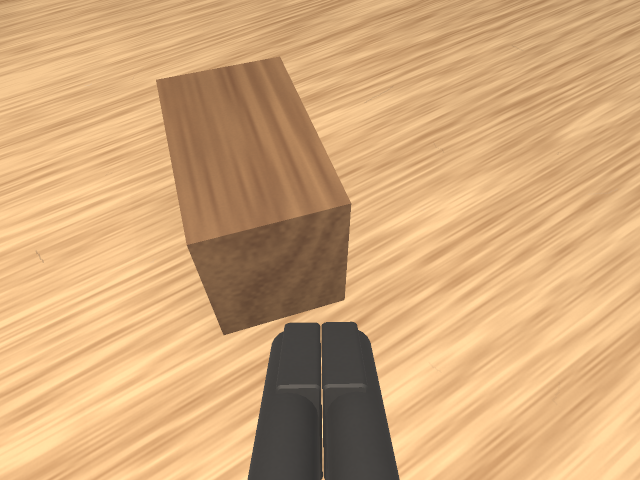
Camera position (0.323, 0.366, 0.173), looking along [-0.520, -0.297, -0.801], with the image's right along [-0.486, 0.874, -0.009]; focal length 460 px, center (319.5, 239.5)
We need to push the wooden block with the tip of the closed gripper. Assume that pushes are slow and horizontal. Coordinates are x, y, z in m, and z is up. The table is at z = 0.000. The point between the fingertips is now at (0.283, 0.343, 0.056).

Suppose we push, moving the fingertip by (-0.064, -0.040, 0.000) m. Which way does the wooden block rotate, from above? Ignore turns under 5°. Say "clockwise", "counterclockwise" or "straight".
counterclockwise

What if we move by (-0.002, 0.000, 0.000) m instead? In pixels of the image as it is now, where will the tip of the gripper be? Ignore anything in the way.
(325, 356)

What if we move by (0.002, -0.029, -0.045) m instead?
(247, 378)
